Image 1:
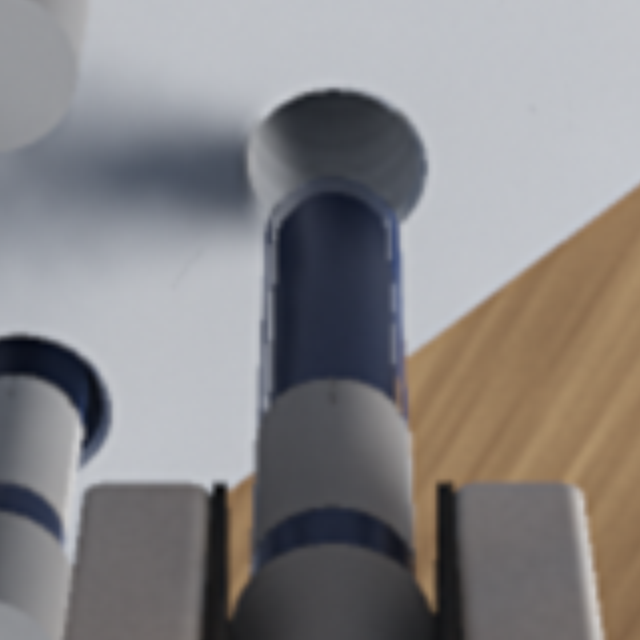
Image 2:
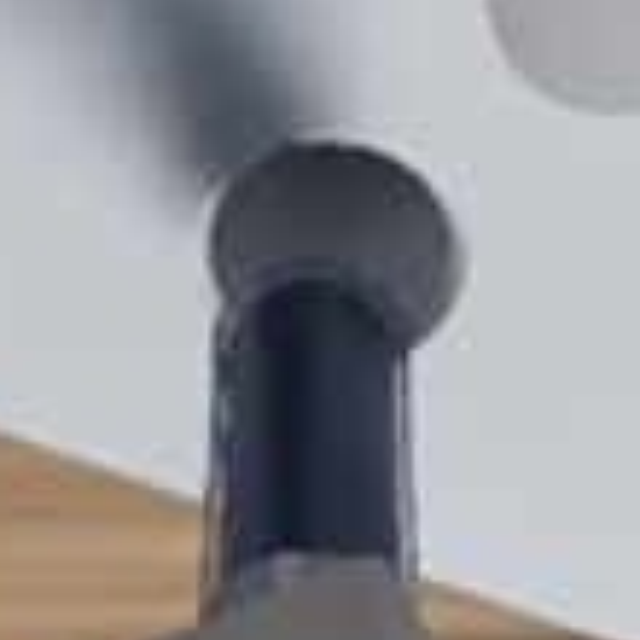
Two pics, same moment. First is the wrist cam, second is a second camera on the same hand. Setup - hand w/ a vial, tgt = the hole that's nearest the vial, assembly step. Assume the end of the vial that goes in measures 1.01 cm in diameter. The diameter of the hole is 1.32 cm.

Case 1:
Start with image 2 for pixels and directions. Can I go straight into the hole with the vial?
Not yet. Move the vial 1.1 mm to the right. Then slide it straight in.
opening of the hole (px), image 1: (332,168)
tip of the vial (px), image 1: (332,230)
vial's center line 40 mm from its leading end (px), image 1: (332,623)
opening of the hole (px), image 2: (329,256)
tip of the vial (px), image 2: (309,335)
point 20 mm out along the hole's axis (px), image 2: (332,492)
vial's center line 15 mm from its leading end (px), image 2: (309,519)
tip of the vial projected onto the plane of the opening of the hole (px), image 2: (309,265)
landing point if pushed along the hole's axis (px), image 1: (332,182)
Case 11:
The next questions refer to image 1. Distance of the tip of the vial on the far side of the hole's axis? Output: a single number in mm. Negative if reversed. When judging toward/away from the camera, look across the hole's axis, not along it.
1.2
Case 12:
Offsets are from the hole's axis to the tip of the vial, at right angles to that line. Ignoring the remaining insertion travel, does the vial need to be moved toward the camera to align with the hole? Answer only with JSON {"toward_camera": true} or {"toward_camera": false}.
{"toward_camera": true}
